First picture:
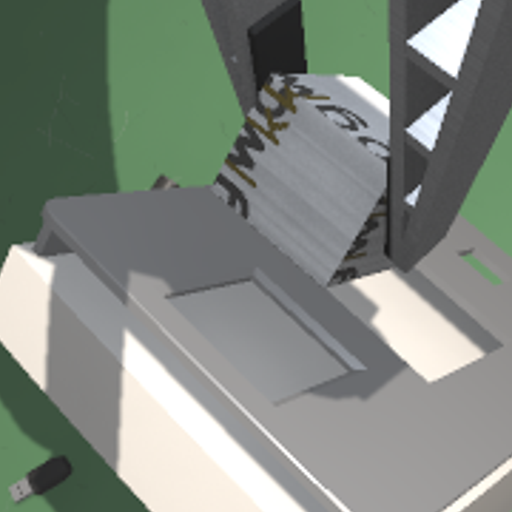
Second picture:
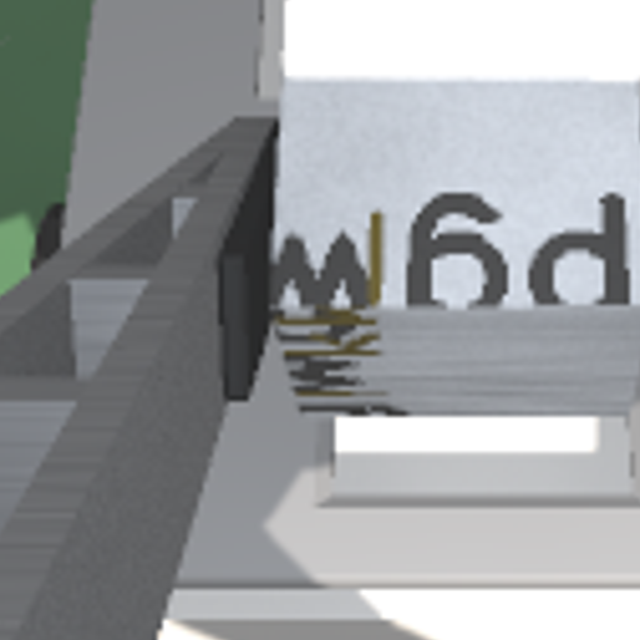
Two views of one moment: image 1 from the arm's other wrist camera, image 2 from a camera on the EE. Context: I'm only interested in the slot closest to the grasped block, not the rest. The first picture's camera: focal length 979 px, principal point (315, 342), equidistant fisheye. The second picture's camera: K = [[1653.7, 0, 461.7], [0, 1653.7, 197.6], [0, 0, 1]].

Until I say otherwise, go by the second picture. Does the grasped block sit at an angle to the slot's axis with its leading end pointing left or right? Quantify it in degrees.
Right, 1°

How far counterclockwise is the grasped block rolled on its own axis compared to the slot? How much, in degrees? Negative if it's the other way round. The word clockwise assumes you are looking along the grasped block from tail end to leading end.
0

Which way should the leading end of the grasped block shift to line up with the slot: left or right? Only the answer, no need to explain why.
Right

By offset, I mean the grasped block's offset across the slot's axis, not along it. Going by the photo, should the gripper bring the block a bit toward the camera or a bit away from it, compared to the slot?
A bit away from the camera, 2.7 mm.

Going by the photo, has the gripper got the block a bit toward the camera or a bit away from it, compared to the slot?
A bit toward the camera, 2.7 mm.

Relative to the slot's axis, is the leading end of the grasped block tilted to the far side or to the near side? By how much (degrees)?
Far side, 2°

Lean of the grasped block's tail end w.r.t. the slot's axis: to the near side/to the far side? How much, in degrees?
Near side, 2°

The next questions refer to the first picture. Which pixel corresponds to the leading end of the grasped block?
(310, 228)

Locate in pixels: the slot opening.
(264, 329)

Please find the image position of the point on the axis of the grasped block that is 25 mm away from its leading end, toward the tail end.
(367, 131)

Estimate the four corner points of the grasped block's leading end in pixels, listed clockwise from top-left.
(210, 189), (299, 178), (404, 266), (324, 289)

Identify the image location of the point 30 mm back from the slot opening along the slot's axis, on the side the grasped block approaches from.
(330, 223)

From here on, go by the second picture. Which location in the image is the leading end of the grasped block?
(465, 269)

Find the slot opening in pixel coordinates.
(482, 352)

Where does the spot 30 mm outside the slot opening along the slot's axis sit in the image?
(485, 234)

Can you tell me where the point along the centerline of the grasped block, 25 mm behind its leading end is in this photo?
(460, 154)

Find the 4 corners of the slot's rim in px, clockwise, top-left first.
(342, 224), (620, 224), (634, 491), (331, 491)

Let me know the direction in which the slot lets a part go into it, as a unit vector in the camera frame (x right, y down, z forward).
[0.00, 0.49, 0.87]

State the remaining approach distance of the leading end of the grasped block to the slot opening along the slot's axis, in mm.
27.3 mm

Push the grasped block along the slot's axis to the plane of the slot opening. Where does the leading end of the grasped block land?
(464, 372)

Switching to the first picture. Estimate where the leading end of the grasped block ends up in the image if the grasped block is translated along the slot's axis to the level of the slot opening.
(251, 325)

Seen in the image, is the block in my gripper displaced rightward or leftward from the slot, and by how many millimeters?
Leftward, 3.0 mm
